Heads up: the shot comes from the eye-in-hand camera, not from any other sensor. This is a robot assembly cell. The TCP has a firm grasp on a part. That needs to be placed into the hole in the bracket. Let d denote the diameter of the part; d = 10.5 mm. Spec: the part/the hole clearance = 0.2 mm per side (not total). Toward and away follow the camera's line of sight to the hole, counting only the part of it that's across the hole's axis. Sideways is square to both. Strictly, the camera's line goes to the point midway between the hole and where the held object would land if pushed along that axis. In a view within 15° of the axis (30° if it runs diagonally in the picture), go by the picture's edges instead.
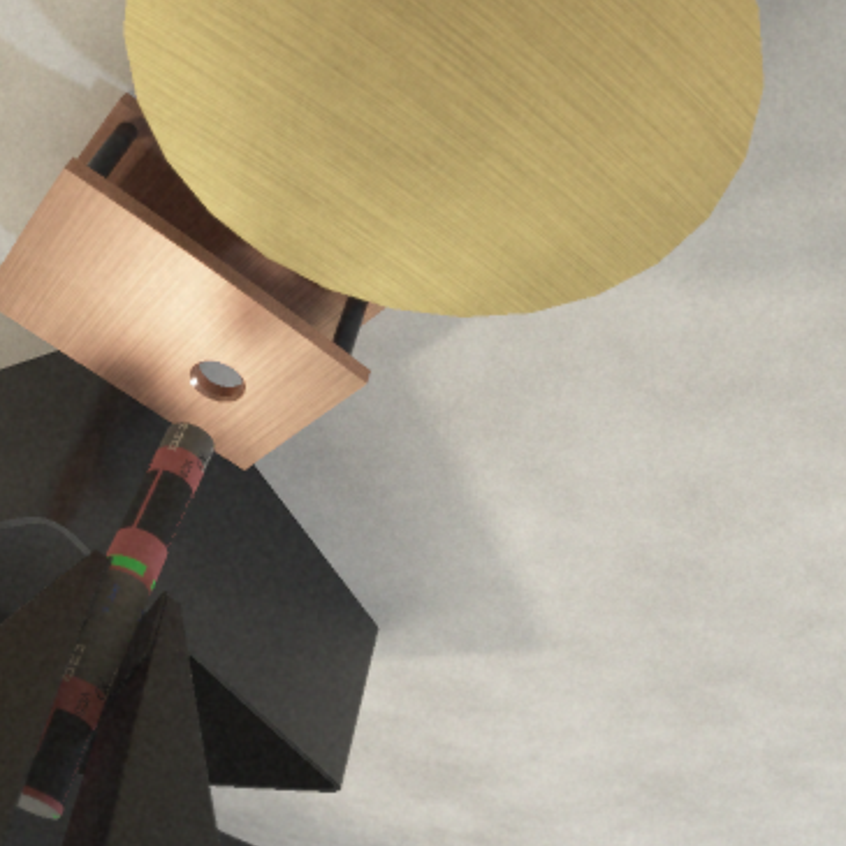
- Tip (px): (190, 440)
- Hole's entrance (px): (217, 381)
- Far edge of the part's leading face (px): (184, 454)
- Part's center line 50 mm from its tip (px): (96, 646)
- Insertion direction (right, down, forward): [0.20, -0.84, 0.51]
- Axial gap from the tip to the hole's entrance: 18.7 mm
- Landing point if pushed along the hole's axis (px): (217, 376)
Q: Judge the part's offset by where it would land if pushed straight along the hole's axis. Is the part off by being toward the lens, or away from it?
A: Toward the lens, 1.7 mm.
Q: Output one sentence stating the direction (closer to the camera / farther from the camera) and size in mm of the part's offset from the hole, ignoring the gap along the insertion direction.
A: The part is 1.7 mm closer to the camera.
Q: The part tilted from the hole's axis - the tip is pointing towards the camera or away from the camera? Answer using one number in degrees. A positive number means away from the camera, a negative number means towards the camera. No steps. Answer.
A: 0.8
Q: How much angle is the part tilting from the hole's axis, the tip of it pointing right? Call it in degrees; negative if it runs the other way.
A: 2.1
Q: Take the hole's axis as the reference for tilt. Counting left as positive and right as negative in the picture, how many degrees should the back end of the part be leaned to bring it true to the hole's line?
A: -2.1°
